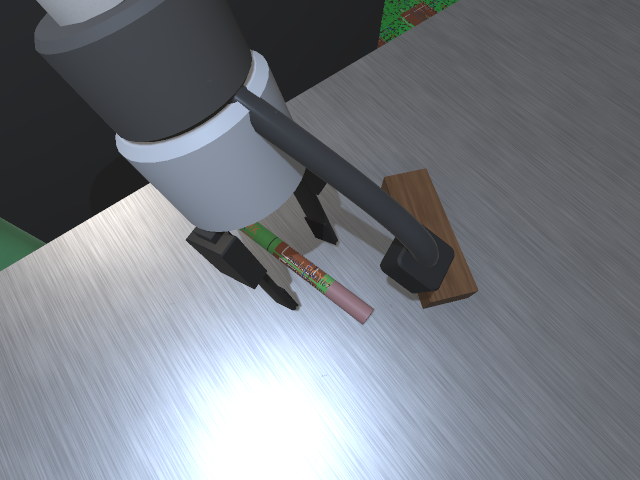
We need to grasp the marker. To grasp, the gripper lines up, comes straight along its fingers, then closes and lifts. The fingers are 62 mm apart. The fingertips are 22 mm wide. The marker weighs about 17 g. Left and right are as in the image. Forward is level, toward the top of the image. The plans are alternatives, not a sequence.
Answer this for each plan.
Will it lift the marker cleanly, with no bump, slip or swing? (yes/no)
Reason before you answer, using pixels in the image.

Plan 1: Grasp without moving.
Open fingertips: (288, 300) and (325, 241)
Their height above the table: 9 mm
Way in: clear.
The fingers overlap it by 11 mm from their tips.
Width at the pads: 16 mm
Once gripped, the pads press on it about 10° from head-on.
Weight: about 17 g
Center of mass: (303, 267)
The pads can hold that.
Answer: yes

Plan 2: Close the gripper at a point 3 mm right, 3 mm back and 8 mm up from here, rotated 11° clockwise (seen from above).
Open fingertips: (285, 296) and (334, 244)
Their height above the table: 17 mm
Way in: clear.
The fingers overlap it by 3 mm from their tips.
They meet a corner or a slope.
That's too steep for friction to hold.
Answer: no

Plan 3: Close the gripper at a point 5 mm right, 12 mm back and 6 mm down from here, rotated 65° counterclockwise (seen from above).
Open fingertips: (294, 257) and (334, 314)
Their height above the table: 3 mm
Way in: a finger hits the marker at (282, 252).
Answer: no
